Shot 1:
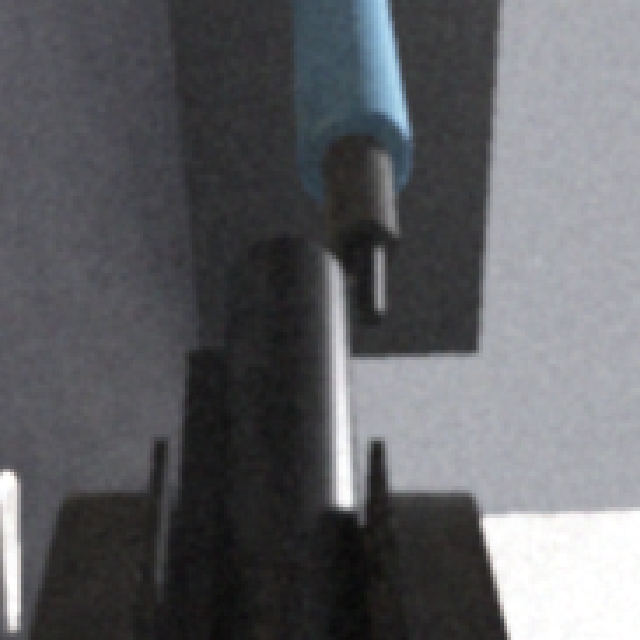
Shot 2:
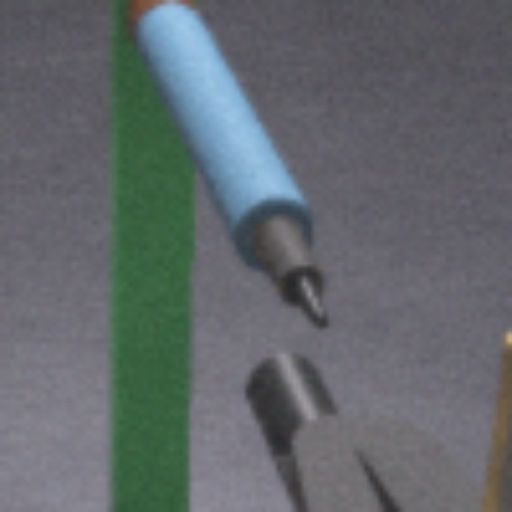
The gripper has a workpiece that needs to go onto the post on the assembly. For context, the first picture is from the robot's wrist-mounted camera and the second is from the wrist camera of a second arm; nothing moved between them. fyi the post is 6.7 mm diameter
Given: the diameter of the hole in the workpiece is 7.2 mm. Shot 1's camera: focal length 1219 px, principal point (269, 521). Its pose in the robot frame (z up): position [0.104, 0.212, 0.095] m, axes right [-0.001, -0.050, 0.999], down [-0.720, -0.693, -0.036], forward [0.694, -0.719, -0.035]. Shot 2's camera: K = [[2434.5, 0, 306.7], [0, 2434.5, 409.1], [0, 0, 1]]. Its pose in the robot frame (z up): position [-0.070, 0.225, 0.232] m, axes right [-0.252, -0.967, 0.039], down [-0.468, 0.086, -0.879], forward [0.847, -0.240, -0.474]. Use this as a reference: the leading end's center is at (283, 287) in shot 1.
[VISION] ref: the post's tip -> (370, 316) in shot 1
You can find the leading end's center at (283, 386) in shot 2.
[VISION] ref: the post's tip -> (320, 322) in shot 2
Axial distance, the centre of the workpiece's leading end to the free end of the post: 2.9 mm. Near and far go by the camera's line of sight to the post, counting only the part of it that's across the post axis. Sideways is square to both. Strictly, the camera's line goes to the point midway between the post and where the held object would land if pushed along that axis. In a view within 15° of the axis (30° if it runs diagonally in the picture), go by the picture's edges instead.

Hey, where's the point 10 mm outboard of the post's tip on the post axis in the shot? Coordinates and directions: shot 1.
(378, 392)
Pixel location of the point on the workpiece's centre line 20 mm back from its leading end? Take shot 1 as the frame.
(286, 457)
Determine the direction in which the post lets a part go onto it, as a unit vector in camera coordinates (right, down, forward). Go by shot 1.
[0.00, -0.70, 0.71]
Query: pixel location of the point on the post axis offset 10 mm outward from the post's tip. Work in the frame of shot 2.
(340, 359)
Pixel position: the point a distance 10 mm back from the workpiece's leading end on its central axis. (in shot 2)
(301, 425)
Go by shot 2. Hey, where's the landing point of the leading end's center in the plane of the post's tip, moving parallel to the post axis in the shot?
(277, 375)
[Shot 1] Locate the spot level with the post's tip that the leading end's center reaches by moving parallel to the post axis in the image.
(283, 266)
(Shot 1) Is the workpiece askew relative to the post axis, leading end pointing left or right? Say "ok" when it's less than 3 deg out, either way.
ok
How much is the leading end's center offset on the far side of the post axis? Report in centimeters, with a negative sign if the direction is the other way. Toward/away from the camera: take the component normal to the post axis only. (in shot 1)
-0.54
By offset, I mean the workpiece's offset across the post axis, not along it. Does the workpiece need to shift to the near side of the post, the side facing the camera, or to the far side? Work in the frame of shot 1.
far
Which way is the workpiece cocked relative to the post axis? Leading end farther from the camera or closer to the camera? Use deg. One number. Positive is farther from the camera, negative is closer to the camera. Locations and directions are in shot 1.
0
